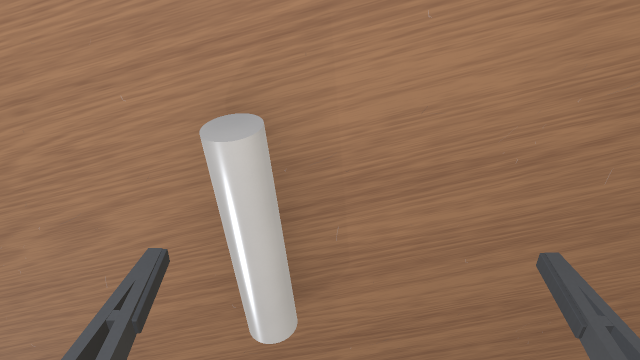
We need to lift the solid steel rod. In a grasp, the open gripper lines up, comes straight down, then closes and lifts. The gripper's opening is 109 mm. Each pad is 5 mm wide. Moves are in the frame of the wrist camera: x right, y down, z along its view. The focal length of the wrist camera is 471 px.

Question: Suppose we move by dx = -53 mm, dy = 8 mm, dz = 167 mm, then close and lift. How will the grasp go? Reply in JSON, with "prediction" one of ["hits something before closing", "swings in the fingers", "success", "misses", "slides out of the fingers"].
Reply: {"prediction": "success"}

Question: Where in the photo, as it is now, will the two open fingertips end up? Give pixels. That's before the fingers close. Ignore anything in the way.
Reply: (169, 226) and (336, 228)

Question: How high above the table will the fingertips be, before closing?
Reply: 5 mm
